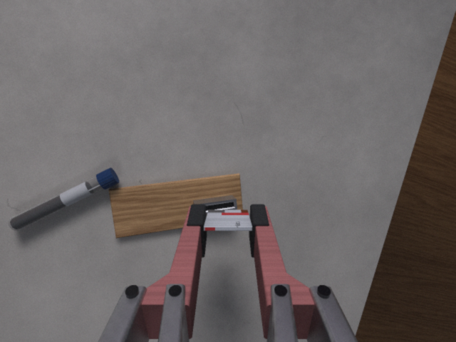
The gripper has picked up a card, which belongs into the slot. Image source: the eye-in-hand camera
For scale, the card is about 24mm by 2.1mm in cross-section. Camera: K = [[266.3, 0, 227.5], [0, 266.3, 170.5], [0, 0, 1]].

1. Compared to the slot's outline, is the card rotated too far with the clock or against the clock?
with
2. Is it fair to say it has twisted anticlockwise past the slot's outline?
No
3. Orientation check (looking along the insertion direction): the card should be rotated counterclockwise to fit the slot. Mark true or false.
True
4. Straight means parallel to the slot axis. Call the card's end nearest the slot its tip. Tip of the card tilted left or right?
Right
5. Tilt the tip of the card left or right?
Left
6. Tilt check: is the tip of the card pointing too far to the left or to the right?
right
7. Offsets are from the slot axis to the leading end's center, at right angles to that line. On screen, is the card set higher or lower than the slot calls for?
higher
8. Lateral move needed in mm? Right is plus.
-3.5 mm
